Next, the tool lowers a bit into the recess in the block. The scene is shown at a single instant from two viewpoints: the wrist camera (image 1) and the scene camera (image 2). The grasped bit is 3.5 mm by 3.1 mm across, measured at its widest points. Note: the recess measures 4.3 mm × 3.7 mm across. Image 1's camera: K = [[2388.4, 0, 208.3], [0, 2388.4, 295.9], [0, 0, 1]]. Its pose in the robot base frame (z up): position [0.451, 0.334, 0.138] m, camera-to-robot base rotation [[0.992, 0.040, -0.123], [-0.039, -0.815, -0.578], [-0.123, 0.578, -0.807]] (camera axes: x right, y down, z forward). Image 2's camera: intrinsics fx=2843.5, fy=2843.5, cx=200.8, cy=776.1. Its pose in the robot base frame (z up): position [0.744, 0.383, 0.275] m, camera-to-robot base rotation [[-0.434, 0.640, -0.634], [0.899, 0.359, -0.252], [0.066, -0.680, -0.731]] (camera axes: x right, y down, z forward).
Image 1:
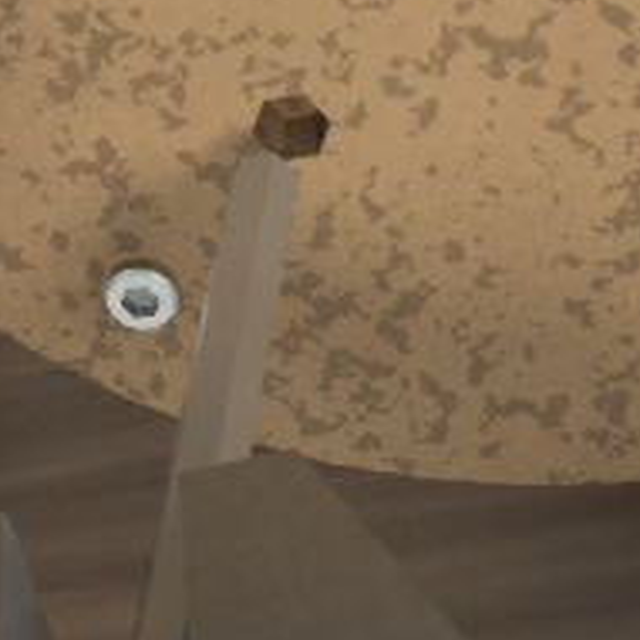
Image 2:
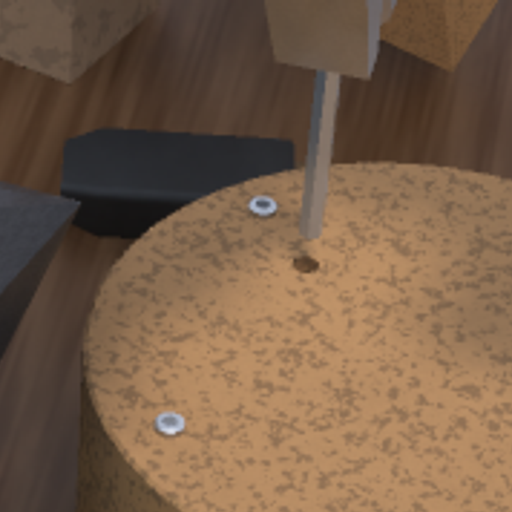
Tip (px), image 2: (310, 233)
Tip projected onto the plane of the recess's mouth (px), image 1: (273, 130)
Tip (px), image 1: (264, 178)
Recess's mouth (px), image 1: (291, 128)

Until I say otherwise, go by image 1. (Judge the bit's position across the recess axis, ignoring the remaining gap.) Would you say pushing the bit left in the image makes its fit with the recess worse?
Yes

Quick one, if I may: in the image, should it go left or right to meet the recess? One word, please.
right
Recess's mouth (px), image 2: (305, 264)
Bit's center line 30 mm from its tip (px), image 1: (185, 585)
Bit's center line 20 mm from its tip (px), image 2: (324, 111)
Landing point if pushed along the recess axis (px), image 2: (307, 260)
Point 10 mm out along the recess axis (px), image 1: (271, 236)

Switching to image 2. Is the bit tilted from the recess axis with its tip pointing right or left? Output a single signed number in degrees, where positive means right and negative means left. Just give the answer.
0.0
